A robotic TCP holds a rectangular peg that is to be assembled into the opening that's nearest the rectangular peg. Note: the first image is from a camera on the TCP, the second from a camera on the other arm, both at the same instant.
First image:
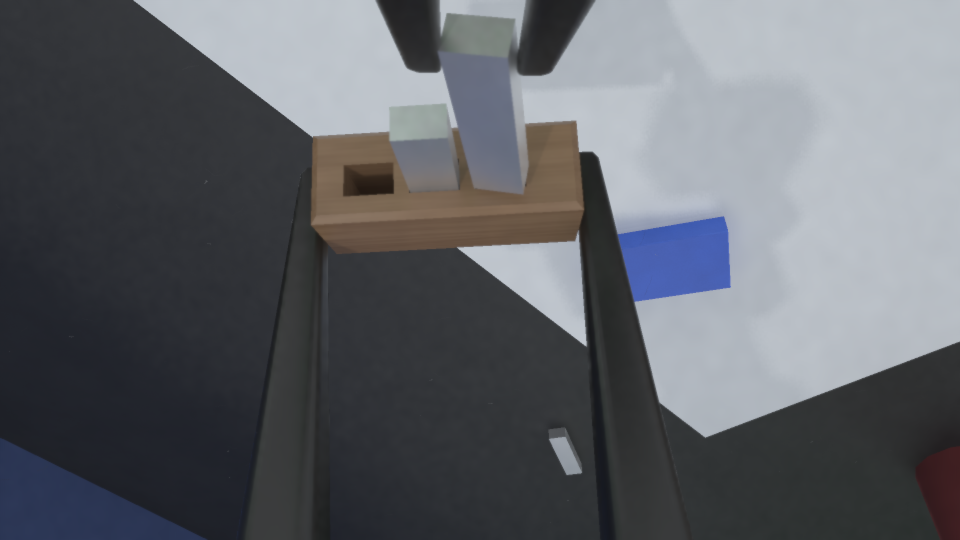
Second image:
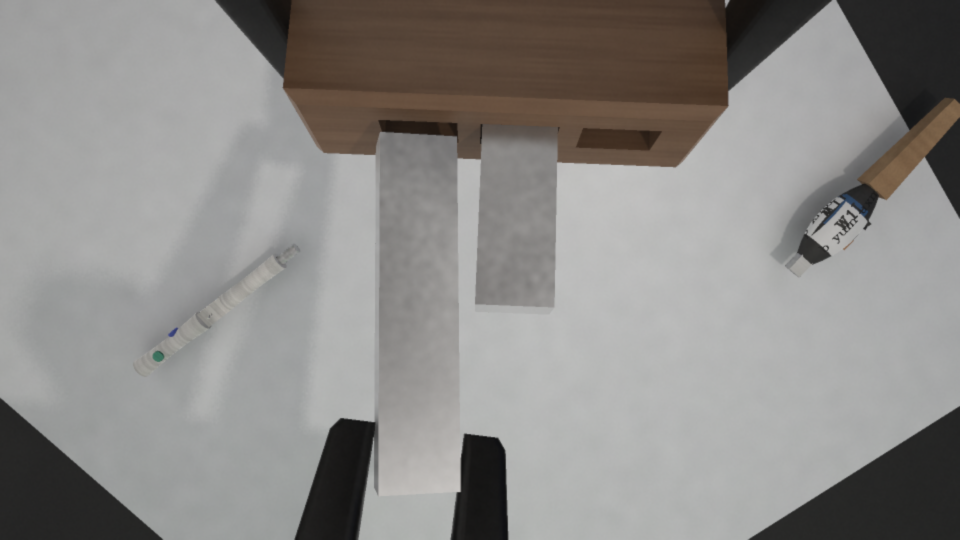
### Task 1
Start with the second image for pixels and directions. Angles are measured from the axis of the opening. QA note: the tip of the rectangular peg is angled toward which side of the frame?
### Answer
Left

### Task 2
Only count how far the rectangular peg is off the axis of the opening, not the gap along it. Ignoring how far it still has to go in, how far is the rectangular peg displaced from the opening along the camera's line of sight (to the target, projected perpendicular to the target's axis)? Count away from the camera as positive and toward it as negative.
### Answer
-2.5 mm

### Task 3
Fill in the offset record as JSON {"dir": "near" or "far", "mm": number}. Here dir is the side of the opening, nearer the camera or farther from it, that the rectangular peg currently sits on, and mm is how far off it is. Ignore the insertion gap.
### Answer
{"dir": "near", "mm": 2.5}

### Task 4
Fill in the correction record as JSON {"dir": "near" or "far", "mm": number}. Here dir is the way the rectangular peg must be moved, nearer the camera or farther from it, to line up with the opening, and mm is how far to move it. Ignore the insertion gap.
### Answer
{"dir": "far", "mm": 2.5}

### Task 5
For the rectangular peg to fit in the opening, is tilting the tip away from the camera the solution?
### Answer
Yes
